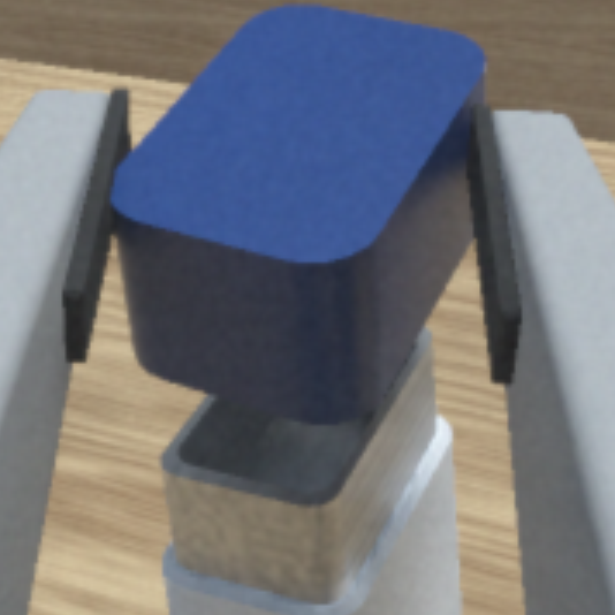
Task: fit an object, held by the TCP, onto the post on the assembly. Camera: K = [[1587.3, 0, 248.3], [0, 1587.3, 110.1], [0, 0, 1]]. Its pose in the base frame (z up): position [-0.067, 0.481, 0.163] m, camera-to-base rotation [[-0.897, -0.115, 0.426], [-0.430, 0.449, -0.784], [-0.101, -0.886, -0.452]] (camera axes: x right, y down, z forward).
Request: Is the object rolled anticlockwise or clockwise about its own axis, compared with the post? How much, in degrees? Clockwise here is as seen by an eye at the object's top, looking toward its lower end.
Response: 1.4° clockwise

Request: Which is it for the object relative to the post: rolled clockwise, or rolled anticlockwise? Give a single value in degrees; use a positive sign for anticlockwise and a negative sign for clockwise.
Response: -1.4

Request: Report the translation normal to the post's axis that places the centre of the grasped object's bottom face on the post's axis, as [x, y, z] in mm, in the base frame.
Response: [1.7, 0.5, 0.0]

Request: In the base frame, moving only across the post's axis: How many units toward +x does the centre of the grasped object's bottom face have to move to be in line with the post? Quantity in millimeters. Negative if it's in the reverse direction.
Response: 1.7

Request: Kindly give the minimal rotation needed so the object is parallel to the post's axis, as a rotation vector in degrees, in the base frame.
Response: [7, 5, 0]

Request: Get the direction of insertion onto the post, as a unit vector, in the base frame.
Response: [0.00, 0.00, -1.00]

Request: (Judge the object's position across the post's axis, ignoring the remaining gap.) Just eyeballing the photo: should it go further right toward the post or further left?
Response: It should go further left.

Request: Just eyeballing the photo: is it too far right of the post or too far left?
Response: It's too far right.

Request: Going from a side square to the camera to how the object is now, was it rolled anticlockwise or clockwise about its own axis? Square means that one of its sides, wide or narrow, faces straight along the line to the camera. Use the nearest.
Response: Clockwise

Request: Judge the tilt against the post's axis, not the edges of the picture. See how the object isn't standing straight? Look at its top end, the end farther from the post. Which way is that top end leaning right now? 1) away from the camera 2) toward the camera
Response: 2

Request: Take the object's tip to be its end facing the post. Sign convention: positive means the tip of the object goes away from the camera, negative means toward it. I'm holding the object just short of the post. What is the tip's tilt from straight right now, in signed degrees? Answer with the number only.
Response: 8.0

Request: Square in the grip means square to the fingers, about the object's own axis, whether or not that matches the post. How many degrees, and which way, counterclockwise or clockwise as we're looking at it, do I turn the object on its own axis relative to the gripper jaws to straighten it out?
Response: 23.3 degrees counterclockwise

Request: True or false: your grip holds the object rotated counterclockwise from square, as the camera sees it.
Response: False

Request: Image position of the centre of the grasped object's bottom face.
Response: (315, 277)

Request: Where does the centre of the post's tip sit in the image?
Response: (301, 394)

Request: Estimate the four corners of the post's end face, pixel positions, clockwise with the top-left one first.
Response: (280, 298), (439, 327), (327, 512), (149, 469)

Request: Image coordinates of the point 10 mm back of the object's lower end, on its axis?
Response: (307, 157)

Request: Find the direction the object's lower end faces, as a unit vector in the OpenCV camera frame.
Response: [0.07, 0.82, 0.57]

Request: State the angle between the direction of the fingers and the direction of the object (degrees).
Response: 86.2

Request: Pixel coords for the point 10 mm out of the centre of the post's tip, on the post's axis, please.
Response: (288, 274)

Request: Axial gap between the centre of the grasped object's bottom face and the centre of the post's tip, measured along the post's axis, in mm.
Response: 9.8 mm

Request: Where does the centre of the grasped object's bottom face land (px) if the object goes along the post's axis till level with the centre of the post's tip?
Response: (326, 395)
